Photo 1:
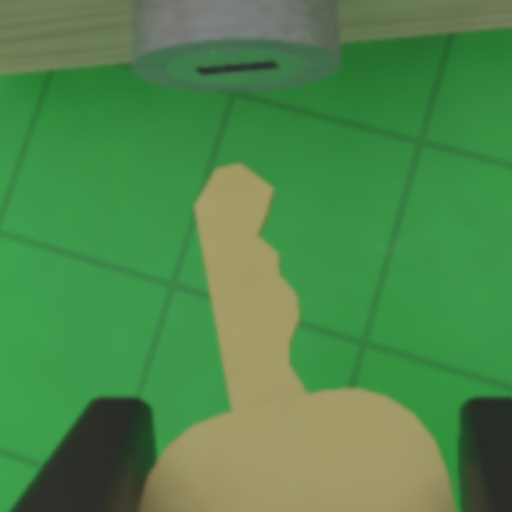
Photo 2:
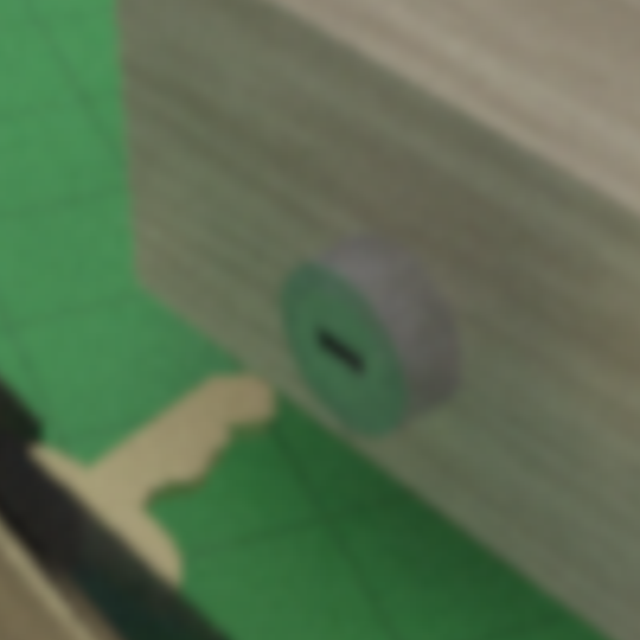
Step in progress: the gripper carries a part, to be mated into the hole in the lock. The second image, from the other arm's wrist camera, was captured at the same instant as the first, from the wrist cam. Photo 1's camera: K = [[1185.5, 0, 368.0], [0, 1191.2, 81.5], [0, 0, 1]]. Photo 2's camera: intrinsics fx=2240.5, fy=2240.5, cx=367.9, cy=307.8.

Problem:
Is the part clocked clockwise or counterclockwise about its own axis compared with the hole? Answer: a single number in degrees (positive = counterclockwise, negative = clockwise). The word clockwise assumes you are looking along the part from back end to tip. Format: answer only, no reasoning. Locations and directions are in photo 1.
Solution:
-10
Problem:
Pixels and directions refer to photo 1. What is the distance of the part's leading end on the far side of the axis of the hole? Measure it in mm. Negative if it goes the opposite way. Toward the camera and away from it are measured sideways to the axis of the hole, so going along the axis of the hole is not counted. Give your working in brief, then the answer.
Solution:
Photo 1: tip at x=230, y=168, hole at x=237, y=67
Photo 2: tip at x=262, y=390, hole at x=341, y=351
Let g be the gap along the axis, d the offset away from photo 1's camera, and s the offset to the right in photo 1
s ≈ -0.9 mm
In photo 1 it looks 9.6 mm out along the axis: 0.97 g + 0.26 d = 9.6
In photo 2 it looks -0.3 mm across the axis (down is positive): 0.47 d + 0.88 s = -0.3
Solving: g = 9.6 mm, d = 1.0 mm
Answer: 1.0
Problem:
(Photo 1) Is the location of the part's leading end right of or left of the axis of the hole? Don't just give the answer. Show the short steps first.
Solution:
Tip at x=230, y=168, hole at x=237, y=67
Gap along the axis ≈ 9.7 mm
Pushed straight in, it lands at x=228, y=70
Its miss has a component of 9.2 px left
Scale that way ≈ 10.32 px/mm
Offset = 9.2 / 10.32 = 0.9 mm
Answer: left
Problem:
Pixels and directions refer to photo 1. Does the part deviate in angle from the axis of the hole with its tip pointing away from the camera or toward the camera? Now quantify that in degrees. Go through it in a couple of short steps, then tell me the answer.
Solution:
If it were straight, the part would be seen about 80° from end-on
It's seen about 77° from end-on
Its back end leans 80 - 77 = 3° toward the camera, so its tip points away from the camera
Answer: 3° away
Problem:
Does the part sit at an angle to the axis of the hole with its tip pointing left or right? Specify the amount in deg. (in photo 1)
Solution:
10° left
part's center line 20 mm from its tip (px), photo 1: x=270, y=379
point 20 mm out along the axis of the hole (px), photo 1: x=241, y=276
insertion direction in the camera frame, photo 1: [-0.05, -0.97, 0.24]
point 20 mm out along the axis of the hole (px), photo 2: x=189, y=433
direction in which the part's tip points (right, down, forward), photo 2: [0.62, -0.47, 0.62]
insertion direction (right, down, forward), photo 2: [0.75, -0.40, 0.53]
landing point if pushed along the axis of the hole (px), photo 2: x=334, y=351
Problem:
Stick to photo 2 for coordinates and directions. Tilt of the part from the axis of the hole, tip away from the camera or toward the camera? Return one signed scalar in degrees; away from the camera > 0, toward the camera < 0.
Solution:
7
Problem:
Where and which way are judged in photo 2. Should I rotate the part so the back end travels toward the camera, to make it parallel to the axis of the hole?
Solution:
no
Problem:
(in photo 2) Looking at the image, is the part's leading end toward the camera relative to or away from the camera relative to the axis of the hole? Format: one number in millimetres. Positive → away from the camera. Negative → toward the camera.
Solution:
1.3
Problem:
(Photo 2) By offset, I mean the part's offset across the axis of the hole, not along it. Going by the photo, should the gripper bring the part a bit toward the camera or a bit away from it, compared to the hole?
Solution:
A bit toward the camera, 1.3 mm.
